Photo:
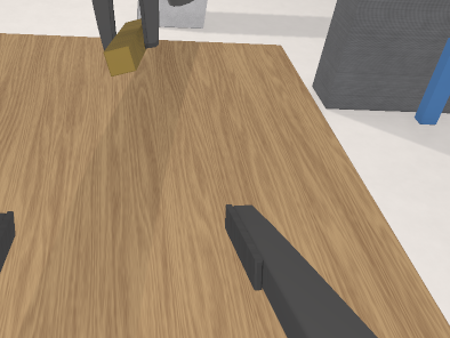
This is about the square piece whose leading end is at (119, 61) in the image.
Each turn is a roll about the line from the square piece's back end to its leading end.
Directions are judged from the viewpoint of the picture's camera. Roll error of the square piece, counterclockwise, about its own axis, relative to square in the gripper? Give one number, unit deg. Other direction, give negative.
8.9
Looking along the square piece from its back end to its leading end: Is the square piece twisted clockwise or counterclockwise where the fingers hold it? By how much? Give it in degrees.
Clockwise, 8.9°
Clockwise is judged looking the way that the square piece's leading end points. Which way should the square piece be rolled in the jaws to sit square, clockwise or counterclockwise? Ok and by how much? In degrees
Counterclockwise, 8.9°
